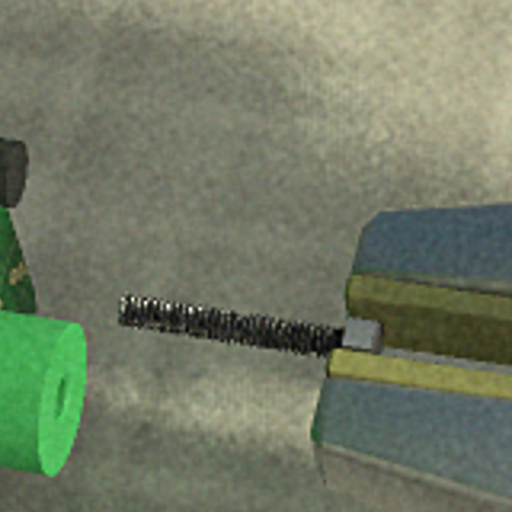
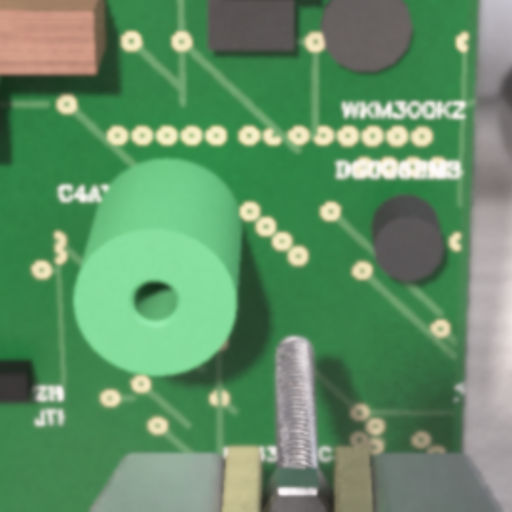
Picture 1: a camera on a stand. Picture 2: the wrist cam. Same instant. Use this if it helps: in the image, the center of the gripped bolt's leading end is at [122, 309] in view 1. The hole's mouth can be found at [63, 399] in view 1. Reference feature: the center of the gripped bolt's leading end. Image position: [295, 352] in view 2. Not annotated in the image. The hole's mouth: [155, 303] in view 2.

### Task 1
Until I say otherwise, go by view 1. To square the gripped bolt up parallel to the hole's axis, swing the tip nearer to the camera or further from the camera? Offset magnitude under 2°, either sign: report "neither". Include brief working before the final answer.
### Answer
If it were straight, the gripped bolt would be seen about 76° from end-on
It's seen about 77° from end-on
Its rear end leans 77 - 76 = 1° further from the camera, so its tip points nearer to the camera
So: neither

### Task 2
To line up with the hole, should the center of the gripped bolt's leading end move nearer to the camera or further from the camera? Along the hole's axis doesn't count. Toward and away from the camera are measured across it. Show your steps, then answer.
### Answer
View 1: tip at [122, 309], hole at [63, 399]
View 2: tip at [295, 352], hole at [155, 303]
Let g be the gap along the axis, d the offset away from view 1's camera, and s the offset downward in view 1
s ≈ -8.1 mm
In view 1 it looks 3.7 mm out along the axis: 0.96 g + 0.27 d = 3.7
In view 2 it looks 11.4 mm across the axis (right is positive): 0.62 d - 0.78 s = 11.4
Solving: g = 1.5 mm, d = 8.2 mm
So: Nearer

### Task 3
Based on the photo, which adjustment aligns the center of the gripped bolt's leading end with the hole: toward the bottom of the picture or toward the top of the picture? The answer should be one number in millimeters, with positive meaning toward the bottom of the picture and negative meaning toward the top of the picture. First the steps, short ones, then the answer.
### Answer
Tip at [122, 309], hole at [63, 399]
Gap along the axis ≈ 1.6 mm
Pushed straight in, it lands at [104, 306]
Its miss has a component of 97.7 px toward the top of the picture
Scale that way ≈ 12.03 px/mm
Offset = 97.7 / 12.03 = 8.1 mm
So: +8.1
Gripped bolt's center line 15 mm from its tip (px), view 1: [295, 336]
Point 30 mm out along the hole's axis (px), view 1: [422, 456]
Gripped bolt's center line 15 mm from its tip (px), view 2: [296, 460]
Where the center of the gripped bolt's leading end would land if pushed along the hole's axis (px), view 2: [295, 342]
